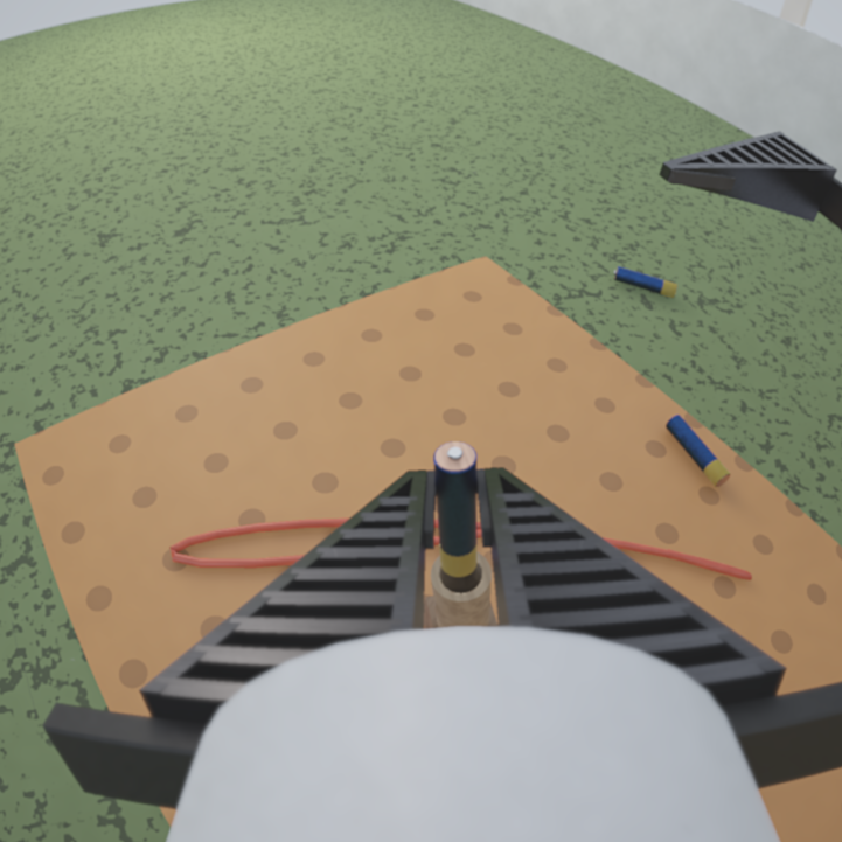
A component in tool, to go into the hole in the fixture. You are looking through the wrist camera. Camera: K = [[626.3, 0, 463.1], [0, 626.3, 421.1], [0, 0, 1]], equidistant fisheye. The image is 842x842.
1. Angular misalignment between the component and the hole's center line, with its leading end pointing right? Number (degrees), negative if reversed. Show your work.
Leading end at (458, 562)
30 mm back along its center line: (456, 494)
If it were straight, that would be at (455, 505)
The difference has a component of 1.2 px right
At about 3.98 px/mm, that's 1.2 / 3.98 = 0.3 mm
Its back end leans asin(0.3 / 30) = 1° that way, so its leading end points left
Answer: -1

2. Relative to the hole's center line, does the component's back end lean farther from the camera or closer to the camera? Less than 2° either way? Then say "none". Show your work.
Leading end at (458, 562)
30 mm back along its center line: (456, 494)
If it were straight, that would be at (455, 505)
The difference has a component of 11.4 px farther from the camera
At about 3.28 px/mm, that's 11.4 / 3.28 = 3.5 mm
Its back end leans asin(3.5 / 30) = 7° that way, so its leading end points closer to the camera
Answer: Farther

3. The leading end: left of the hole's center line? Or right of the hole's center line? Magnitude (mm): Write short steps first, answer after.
Leading end at (458, 562), hole at (461, 573)
Gap along the axis ≈ 14.6 mm
Pushed straight in, it lands at (460, 584)
Its miss has a component of 1.6 px left
Scale that way ≈ 3.22 px/mm
Offset = 1.6 / 3.22 = 0.5 mm
Answer: Left, 0.5 mm

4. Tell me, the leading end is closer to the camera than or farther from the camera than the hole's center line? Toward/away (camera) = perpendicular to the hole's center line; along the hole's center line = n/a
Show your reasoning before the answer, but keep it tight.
Leading end at (458, 562), hole at (461, 573)
Gap along the axis ≈ 14.6 mm
Pushed straight in, it lands at (460, 584)
Its miss has a component of 11.0 px closer to the camera
Scale that way ≈ 2.84 px/mm
Offset = 11.0 / 2.84 = 3.9 mm
Answer: Closer

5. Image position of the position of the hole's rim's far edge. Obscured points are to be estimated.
(460, 555)

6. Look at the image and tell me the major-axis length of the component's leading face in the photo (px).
35 px

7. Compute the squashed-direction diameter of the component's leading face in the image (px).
28 px

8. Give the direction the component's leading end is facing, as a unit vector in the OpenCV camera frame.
[0.01, 0.74, 0.67]

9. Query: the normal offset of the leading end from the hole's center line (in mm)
3.9 mm
